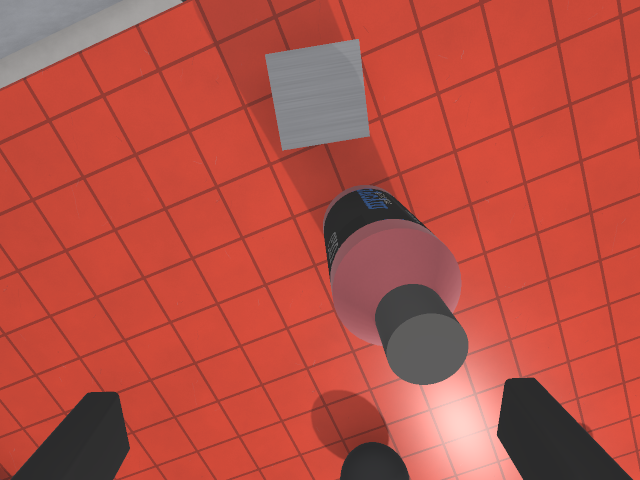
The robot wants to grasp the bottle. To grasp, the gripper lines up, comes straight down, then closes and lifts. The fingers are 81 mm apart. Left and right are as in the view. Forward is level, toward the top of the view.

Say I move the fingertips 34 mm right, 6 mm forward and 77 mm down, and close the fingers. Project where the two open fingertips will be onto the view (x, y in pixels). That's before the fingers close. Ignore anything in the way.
(294, 263) and (495, 257)

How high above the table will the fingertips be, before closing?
126 mm

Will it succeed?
No

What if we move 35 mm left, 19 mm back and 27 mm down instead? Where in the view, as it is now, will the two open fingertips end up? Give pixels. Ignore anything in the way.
(53, 410) and (331, 401)

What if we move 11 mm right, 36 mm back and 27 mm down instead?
(216, 449) and (476, 440)

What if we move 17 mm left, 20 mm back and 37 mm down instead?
(132, 385) and (385, 376)

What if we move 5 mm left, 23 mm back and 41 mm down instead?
(175, 385) and (418, 377)

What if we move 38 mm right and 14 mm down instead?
(302, 376) and (619, 366)

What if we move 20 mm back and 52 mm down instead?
(198, 358) and (424, 351)
